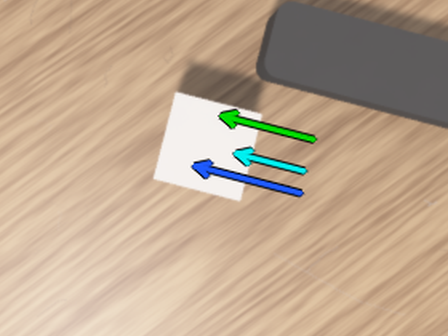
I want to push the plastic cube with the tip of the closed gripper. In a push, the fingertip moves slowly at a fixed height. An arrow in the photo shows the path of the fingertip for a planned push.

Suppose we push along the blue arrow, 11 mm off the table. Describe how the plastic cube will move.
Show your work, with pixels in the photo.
The push goes from (300, 193) to (195, 166).
In the photo, it goes mostly left.
The center of mass is at (205, 144).
The push's line passes below the center of mass.
Pushing left, below the center of mass, turns it clockwise.
Answer: It slides, and turns clockwise by about 40° (seen from above).
